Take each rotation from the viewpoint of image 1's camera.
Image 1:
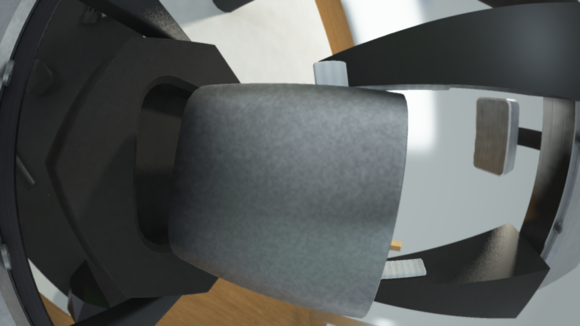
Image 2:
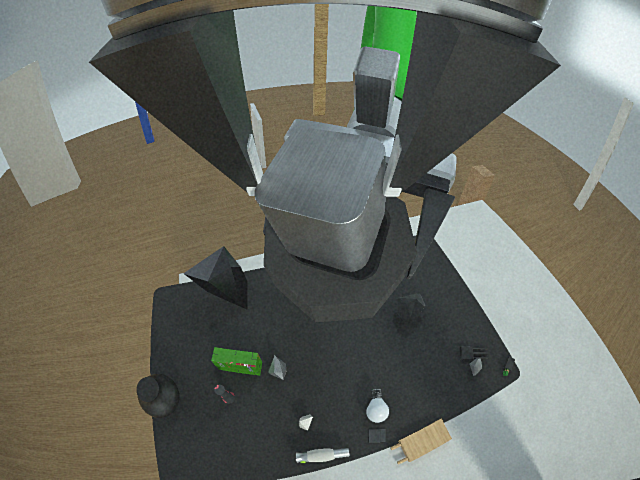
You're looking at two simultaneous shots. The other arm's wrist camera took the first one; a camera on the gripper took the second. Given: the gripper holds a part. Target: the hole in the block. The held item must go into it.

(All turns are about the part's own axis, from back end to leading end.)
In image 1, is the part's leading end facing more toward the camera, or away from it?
away
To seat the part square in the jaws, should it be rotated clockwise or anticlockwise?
anticlockwise
